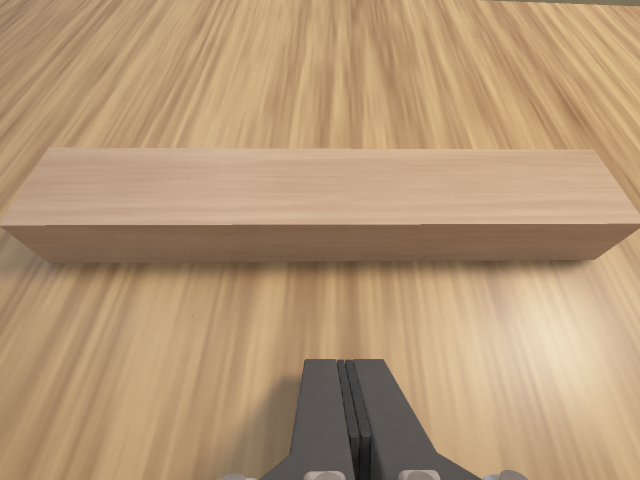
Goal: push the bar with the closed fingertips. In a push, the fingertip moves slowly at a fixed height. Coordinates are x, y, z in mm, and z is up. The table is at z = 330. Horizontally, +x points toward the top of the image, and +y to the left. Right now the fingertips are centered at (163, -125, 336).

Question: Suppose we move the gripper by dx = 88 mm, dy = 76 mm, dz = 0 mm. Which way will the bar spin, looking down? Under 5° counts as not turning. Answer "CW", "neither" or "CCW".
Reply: CW

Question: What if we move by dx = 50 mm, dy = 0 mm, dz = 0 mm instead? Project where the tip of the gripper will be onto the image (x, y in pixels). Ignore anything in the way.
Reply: (338, 243)
